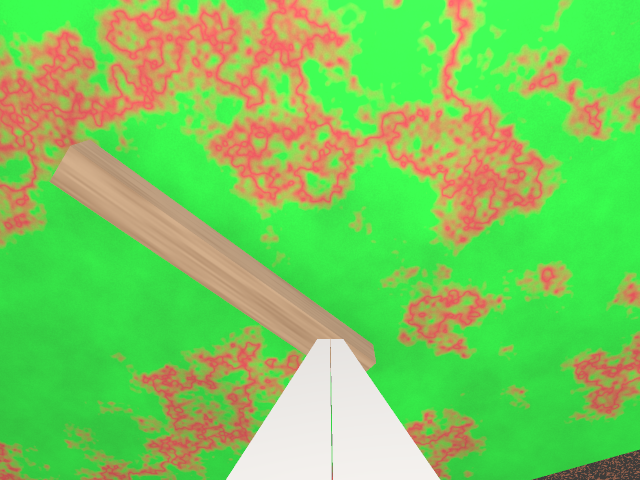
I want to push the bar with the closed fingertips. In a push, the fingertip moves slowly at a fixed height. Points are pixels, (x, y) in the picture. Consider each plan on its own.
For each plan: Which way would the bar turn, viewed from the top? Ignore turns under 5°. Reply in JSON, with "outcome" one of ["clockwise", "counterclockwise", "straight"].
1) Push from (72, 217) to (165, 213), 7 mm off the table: {"outcome": "clockwise"}
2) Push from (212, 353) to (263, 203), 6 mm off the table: {"outcome": "counterclockwise"}
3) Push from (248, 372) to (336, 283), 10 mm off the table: {"outcome": "counterclockwise"}
